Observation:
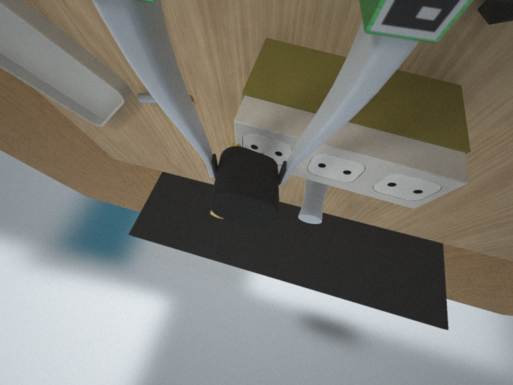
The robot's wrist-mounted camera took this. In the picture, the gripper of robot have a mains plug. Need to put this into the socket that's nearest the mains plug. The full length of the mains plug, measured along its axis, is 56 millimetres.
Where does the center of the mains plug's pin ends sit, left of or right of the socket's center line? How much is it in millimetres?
left, 11 mm

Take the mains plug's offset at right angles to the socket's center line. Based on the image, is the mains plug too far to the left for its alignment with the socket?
Yes

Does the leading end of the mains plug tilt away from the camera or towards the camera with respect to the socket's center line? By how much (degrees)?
away, 19 deg

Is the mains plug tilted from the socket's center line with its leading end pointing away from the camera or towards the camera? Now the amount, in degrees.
away, 19 deg

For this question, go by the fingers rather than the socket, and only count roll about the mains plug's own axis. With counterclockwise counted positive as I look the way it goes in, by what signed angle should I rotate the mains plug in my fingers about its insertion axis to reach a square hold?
18°

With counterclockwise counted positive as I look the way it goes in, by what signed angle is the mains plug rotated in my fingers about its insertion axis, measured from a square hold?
-18°

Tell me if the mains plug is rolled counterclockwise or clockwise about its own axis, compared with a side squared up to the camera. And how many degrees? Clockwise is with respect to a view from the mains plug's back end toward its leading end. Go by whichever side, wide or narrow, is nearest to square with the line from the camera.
clockwise, 18 deg

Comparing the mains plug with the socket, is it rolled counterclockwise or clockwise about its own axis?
clockwise

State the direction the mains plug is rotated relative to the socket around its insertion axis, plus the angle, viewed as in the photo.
clockwise, 18°

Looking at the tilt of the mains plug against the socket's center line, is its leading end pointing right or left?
left

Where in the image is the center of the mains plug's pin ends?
[250, 150]

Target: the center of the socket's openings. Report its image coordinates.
[266, 150]

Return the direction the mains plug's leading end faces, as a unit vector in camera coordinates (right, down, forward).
[0.03, -0.77, 0.64]

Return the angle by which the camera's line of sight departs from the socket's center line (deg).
55 deg

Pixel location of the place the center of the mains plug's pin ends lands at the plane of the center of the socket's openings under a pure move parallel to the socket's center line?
[252, 145]

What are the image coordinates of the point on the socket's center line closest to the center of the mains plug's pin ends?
[265, 154]
